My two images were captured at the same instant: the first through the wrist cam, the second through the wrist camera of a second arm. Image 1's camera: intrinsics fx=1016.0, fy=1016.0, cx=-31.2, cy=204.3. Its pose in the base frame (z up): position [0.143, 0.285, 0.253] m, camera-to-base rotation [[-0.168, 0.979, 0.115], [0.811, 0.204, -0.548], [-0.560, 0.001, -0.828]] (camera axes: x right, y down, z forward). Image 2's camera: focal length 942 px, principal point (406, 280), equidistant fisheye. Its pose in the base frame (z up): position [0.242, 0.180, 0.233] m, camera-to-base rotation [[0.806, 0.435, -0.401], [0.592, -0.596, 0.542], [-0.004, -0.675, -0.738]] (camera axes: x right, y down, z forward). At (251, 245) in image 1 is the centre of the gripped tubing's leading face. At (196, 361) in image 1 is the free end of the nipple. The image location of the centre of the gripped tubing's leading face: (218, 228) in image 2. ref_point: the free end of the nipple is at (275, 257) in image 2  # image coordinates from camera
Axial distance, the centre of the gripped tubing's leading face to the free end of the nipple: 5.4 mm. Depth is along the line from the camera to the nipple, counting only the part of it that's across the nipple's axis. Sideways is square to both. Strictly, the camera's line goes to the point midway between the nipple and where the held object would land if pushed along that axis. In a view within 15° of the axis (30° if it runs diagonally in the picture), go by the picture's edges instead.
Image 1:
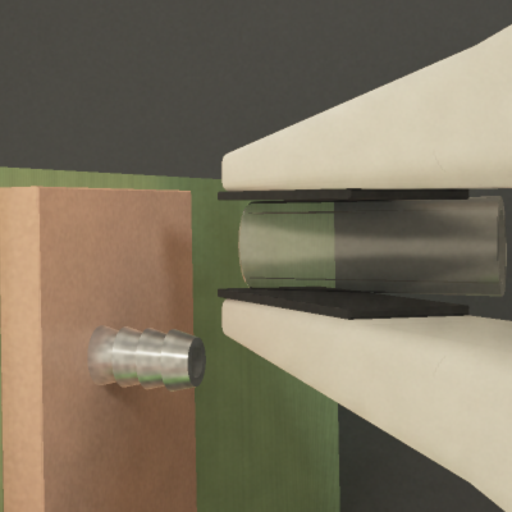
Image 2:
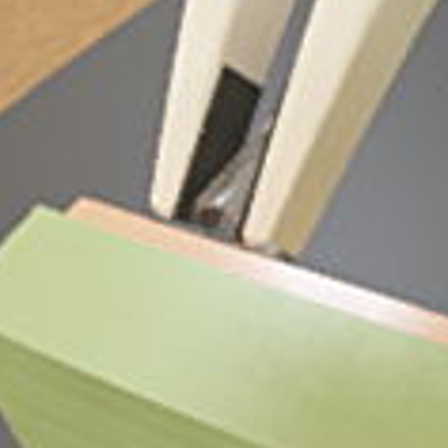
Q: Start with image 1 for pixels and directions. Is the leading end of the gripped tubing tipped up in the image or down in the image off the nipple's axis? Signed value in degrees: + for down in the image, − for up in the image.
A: 0.1
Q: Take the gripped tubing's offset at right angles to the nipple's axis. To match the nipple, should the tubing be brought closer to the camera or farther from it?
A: Closer
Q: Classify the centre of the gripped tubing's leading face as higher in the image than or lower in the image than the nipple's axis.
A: higher
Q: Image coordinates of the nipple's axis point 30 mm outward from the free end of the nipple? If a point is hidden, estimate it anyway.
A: (472, 381)
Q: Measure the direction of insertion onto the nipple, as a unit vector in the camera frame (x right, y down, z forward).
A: [-0.83, 0.02, 0.56]
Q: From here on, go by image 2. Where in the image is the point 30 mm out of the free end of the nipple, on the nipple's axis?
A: (364, 135)
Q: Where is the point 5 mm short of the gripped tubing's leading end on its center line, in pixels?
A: (234, 209)
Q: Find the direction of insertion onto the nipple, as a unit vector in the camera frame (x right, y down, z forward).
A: [-0.40, 0.68, -0.62]
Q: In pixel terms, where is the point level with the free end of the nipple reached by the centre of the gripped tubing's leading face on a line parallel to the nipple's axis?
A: (199, 251)
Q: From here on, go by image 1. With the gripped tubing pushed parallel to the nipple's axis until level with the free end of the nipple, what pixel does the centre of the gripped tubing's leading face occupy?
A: (208, 245)
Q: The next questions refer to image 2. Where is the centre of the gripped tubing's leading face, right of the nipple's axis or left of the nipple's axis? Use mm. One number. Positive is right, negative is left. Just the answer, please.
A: -9.4
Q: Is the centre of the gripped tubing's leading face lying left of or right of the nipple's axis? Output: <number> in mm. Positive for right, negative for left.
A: -9.4
